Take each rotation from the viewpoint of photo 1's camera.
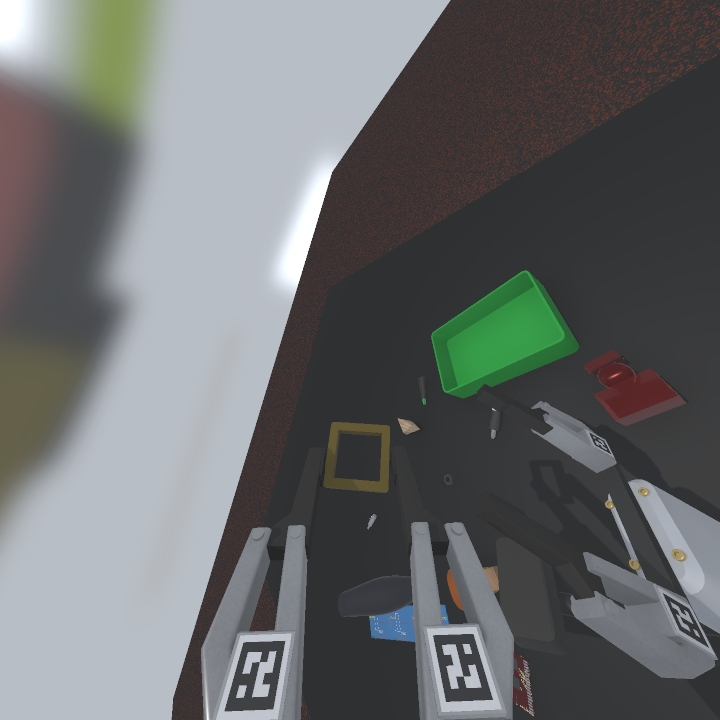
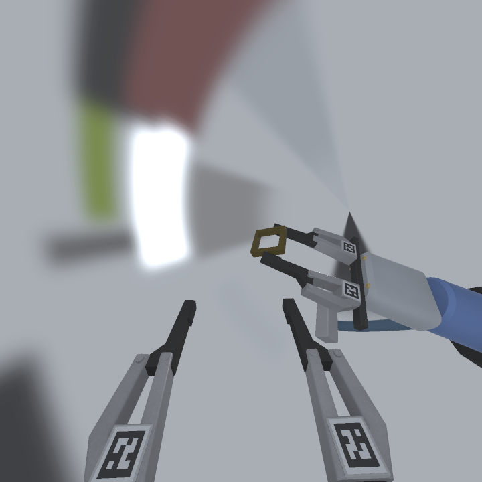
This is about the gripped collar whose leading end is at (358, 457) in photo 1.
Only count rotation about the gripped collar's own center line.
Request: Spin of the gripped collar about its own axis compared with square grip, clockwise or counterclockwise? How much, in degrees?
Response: Clockwise, 6°
